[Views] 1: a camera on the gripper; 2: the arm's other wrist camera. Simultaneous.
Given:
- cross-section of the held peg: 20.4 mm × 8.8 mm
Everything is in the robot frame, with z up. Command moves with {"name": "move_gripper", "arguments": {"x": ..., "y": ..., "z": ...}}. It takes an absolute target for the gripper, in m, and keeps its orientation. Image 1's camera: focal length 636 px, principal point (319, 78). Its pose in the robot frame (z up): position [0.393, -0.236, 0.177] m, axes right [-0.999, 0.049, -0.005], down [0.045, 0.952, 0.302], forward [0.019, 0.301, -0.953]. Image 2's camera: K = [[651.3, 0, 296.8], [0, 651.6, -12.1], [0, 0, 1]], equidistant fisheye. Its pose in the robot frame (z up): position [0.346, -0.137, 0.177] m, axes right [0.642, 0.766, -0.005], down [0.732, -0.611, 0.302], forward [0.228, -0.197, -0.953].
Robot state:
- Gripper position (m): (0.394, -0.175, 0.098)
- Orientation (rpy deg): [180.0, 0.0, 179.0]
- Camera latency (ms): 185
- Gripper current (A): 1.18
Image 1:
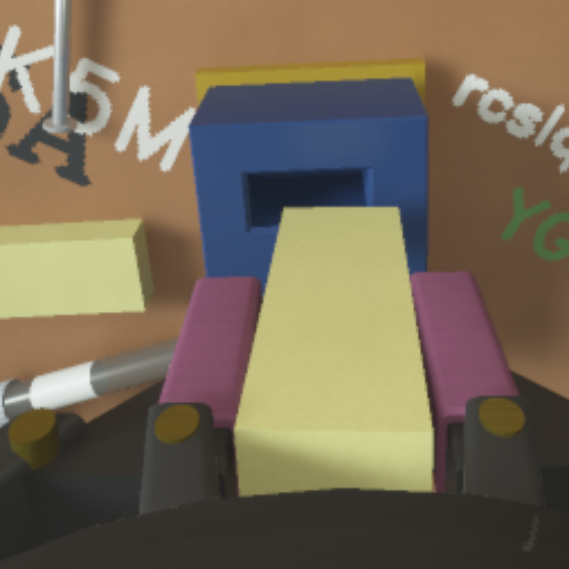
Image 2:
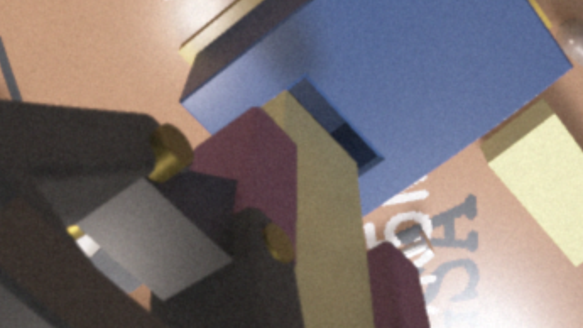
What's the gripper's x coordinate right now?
0.394 m
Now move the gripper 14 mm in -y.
{"name": "move_gripper", "arguments": {"x": 0.394, "y": -0.189, "z": 0.098}}
